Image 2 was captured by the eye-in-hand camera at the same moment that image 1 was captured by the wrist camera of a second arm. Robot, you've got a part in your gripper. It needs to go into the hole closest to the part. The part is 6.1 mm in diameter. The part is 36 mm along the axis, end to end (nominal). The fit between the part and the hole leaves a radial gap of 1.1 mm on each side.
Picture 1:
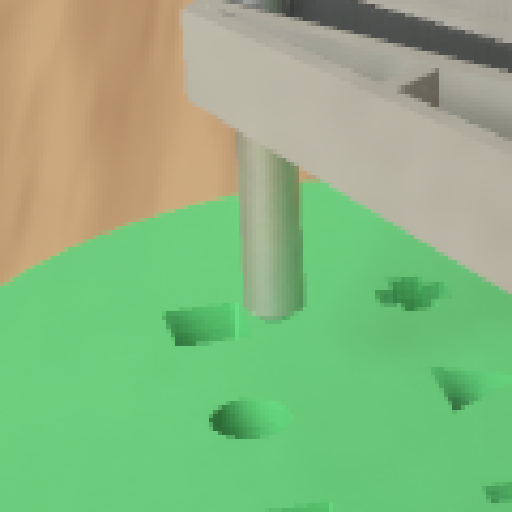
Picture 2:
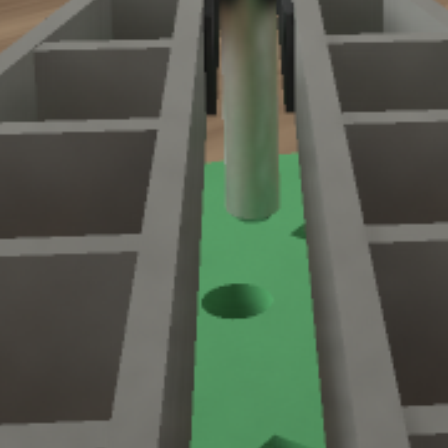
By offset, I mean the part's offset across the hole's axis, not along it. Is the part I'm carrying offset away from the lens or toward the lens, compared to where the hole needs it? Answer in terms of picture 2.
It's offset toward the lens.
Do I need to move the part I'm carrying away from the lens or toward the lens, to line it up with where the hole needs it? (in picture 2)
I need to move it away from the lens.
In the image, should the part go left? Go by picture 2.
Yes
